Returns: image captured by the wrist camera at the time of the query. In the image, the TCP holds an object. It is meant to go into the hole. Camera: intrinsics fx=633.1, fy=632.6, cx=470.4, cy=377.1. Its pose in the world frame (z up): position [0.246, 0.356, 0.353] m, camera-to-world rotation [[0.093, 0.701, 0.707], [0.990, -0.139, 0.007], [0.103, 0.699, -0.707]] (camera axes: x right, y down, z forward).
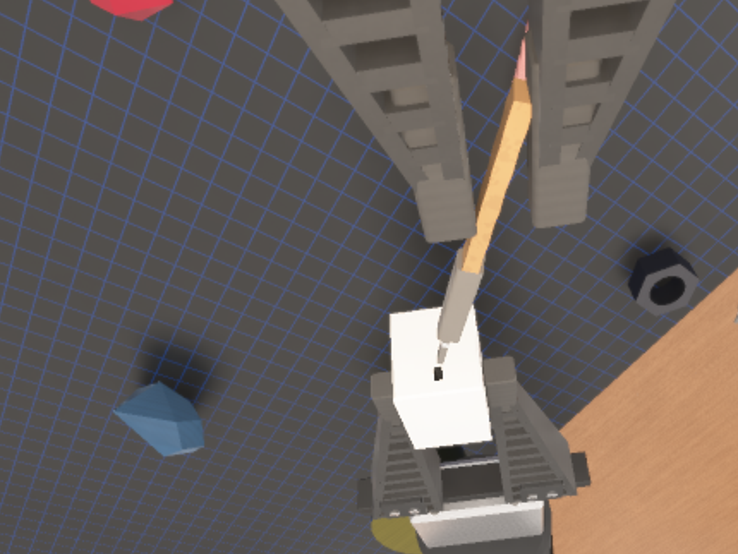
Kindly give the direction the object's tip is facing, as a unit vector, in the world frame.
[0.92, -0.27, -0.27]
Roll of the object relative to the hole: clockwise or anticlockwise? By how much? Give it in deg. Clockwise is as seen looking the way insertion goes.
Hard to tell from this view: somewhere between 32 degrees clockwise and 3 degrees anticlockwise. A closer look or another angle would help.
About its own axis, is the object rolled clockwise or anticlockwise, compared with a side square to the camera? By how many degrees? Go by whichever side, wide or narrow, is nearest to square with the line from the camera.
Can't tell exactly from this view: probably between 4 degrees anticlockwise and 39 degrees anticlockwise. I'd look again from closer, or from another side.
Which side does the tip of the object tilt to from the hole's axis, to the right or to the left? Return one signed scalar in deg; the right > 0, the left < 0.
-17
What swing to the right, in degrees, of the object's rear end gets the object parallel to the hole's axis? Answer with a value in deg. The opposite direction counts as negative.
-17
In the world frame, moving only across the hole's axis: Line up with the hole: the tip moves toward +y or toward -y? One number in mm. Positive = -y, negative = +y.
1.8
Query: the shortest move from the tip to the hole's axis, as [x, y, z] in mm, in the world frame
[-0.3, -1.8, -1.4]
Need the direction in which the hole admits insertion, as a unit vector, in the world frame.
[0.96, 0.04, -0.28]
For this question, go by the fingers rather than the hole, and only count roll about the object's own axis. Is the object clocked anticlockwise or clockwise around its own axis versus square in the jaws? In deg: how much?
Hard to tell from this view: somewhere between 32 degrees clockwise and 3 degrees anticlockwise. A closer look or another angle would help.
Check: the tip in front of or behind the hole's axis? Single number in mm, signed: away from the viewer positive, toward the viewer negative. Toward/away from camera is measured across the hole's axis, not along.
-1.6
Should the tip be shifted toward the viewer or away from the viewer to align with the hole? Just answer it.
away
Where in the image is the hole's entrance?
x=438, y=373
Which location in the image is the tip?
x=440, y=358
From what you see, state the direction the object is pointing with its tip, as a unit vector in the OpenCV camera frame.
[-0.20, 0.50, 0.84]
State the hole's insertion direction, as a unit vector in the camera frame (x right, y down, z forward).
[0.10, 0.47, 0.88]
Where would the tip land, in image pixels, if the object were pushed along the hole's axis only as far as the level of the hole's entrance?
x=445, y=377
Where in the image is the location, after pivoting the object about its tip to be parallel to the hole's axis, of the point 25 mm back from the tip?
x=424, y=300
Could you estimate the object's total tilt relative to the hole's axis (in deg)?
17
